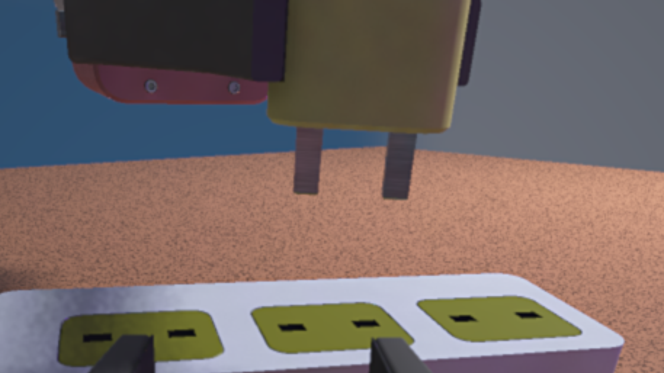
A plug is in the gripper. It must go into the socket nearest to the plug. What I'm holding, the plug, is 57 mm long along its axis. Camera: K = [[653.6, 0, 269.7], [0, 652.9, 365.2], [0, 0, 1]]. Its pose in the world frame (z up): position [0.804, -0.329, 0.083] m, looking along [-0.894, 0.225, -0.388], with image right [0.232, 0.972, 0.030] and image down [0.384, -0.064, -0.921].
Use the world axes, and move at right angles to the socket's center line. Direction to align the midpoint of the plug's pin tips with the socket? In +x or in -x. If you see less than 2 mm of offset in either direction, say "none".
-x
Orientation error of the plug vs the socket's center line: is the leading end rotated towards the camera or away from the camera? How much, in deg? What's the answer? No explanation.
0 deg
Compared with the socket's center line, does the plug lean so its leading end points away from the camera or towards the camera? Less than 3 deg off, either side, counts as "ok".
ok
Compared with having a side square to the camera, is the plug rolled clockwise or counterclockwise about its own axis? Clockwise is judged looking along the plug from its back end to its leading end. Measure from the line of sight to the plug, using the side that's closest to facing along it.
Counterclockwise
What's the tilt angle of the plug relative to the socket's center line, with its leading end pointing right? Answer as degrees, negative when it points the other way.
0
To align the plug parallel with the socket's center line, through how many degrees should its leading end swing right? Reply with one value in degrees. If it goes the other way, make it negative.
0
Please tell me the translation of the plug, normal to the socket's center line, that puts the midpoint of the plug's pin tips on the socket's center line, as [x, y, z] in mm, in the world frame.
[-7.1, 0.5, 0.5]
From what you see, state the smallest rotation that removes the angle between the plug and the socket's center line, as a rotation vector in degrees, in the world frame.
[0, 0, 0]
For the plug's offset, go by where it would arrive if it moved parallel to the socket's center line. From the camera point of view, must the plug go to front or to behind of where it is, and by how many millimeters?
To behind, 6.8 mm
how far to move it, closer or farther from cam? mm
farther, 6.8 mm
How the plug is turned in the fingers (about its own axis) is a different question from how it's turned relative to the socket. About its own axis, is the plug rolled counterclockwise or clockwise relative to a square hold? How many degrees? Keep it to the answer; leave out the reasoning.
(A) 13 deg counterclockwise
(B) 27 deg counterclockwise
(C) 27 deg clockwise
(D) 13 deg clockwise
C
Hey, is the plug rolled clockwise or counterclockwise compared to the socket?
Clockwise
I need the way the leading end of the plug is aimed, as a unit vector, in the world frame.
[-0.07, 0.00, -1.00]
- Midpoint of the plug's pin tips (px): (349, 195)
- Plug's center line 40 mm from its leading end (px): (367, 13)
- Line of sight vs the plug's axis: 78 deg
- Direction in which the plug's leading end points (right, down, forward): [-0.05, 0.89, 0.45]
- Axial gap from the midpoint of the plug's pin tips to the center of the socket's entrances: 38.1 mm
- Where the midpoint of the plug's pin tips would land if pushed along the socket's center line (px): (335, 335)
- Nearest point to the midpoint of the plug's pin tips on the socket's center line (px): (342, 189)
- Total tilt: 0 deg
